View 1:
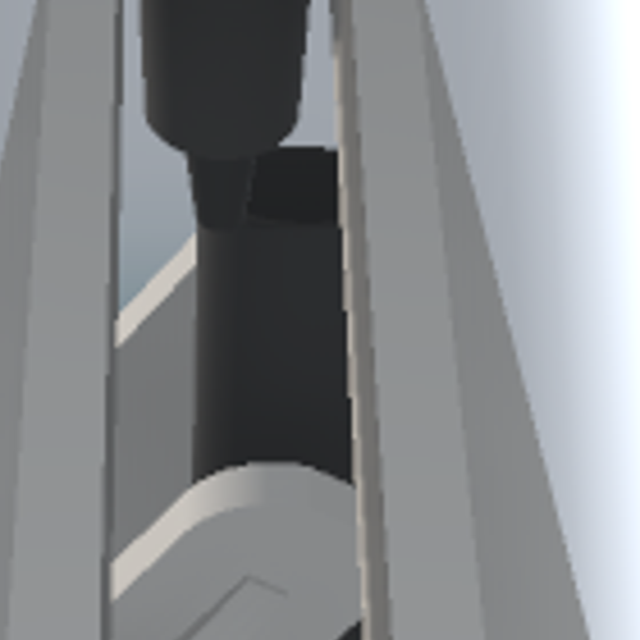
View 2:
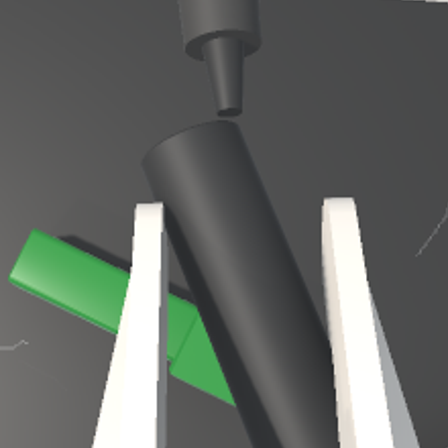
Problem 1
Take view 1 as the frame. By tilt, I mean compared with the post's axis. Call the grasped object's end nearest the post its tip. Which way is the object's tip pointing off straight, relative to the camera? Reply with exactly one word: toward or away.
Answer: away
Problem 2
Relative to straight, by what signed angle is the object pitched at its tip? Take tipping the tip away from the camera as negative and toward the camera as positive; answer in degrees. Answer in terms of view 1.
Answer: -16°
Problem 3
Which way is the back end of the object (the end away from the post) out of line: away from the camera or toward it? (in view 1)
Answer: Toward it
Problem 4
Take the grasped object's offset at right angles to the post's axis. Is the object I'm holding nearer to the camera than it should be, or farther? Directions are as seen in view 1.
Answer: It's farther than it should be.
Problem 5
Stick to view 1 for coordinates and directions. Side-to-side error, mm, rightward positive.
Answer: 5.3 mm
